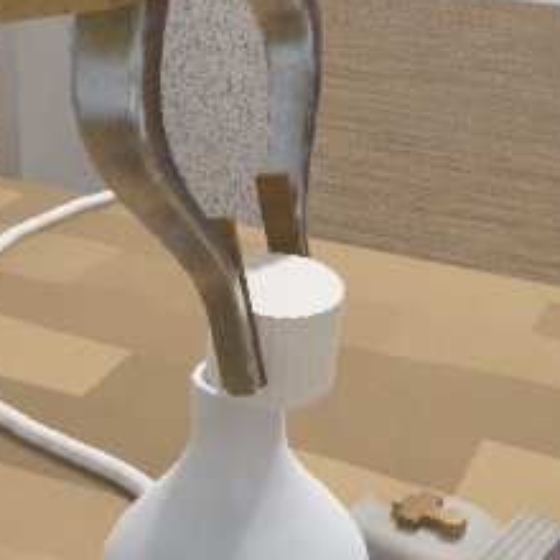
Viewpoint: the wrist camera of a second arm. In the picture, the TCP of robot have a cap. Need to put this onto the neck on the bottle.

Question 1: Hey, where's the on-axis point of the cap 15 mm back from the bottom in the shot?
[276, 308]
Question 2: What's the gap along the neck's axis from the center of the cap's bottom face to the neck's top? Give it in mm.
9 mm
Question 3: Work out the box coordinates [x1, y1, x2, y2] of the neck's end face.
[194, 353, 284, 395]
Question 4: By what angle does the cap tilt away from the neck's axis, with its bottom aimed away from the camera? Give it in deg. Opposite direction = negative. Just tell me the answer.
5
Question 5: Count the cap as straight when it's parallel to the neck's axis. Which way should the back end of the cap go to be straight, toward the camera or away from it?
Away from the camera, by 5°.
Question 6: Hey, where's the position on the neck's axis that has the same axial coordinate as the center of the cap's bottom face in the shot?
[240, 335]
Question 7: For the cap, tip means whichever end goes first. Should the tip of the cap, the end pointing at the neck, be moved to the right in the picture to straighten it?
Yes
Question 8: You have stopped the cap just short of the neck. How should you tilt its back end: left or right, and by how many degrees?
Left, 3°
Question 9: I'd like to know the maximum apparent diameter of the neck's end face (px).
90
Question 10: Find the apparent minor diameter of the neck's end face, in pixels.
42
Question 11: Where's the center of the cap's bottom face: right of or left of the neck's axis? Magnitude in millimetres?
6 mm right
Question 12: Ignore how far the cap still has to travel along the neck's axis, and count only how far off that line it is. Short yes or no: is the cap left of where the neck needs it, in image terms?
No
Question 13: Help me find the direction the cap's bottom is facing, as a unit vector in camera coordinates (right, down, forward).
[-0.12, 0.92, 0.37]
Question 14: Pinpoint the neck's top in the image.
[239, 373]
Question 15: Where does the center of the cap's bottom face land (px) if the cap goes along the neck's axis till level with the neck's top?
[268, 413]
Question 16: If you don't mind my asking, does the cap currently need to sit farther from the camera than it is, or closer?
farther
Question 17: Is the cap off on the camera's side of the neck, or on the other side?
the camera's side
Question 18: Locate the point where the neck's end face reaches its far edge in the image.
[240, 353]
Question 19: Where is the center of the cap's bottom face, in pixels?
[269, 373]
